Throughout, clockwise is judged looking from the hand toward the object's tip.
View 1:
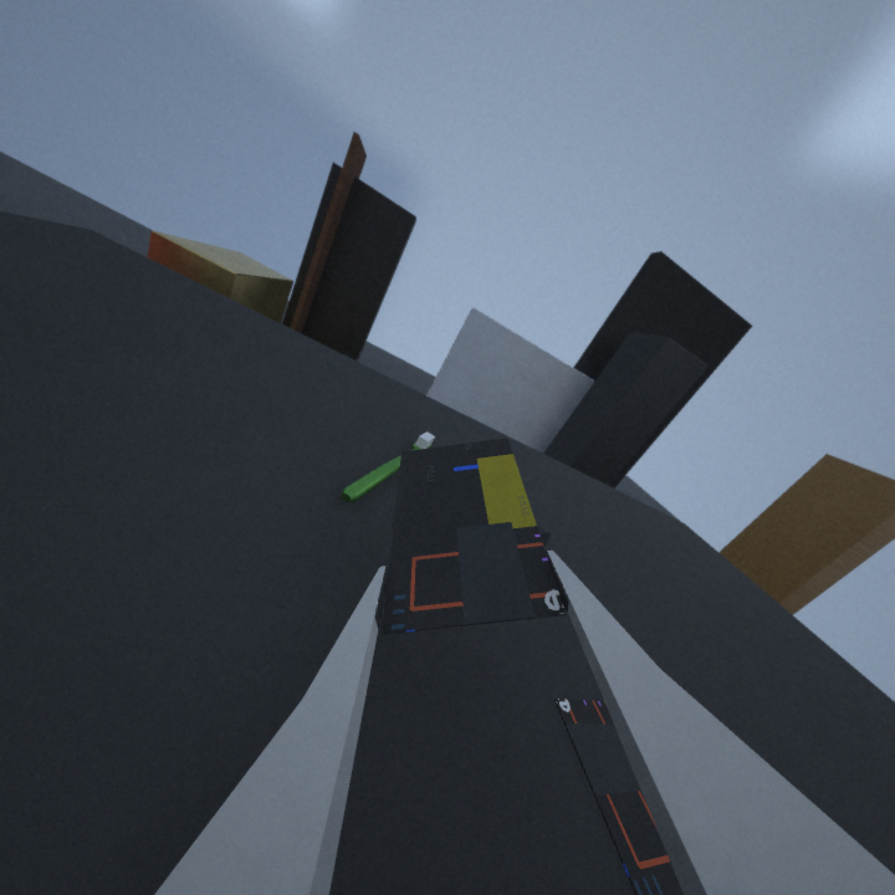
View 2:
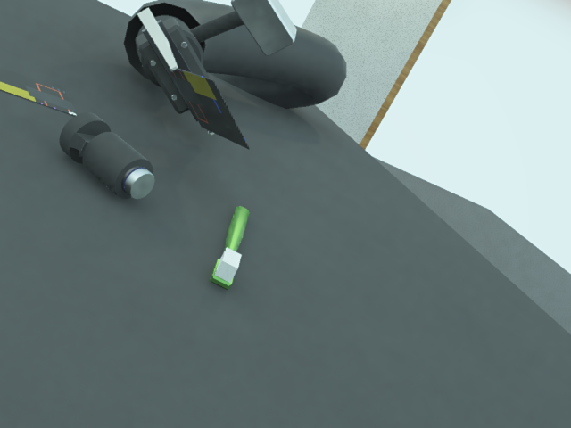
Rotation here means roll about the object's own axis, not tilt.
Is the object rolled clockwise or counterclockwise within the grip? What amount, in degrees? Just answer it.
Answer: Counterclockwise, 2°
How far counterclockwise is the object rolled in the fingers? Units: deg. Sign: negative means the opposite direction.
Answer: 2
